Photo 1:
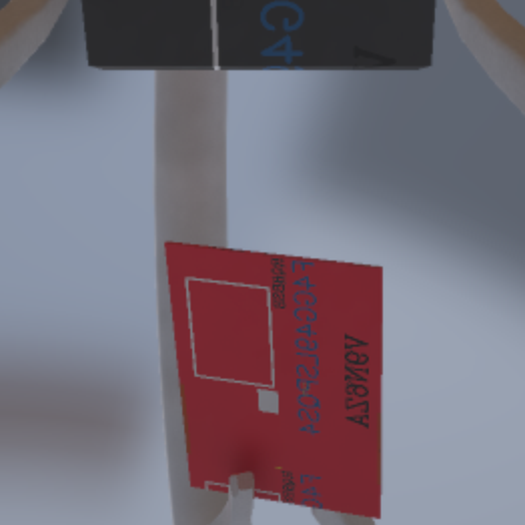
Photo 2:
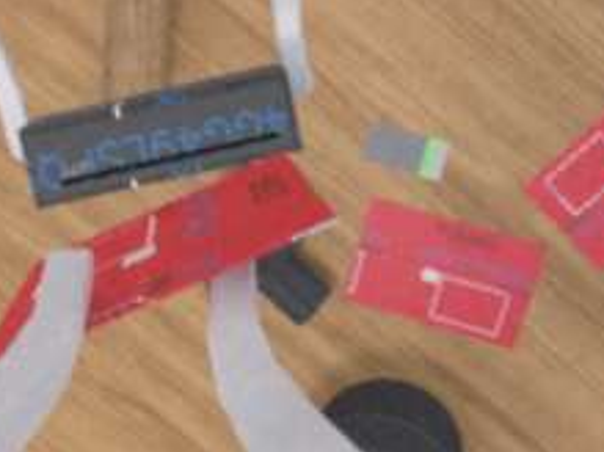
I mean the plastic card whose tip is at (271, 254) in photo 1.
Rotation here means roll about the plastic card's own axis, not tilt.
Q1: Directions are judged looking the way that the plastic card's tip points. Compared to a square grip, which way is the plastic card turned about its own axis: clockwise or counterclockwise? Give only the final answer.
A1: Counterclockwise

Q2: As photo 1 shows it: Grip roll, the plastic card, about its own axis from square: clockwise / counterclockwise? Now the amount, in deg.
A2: Clockwise, 25.6°
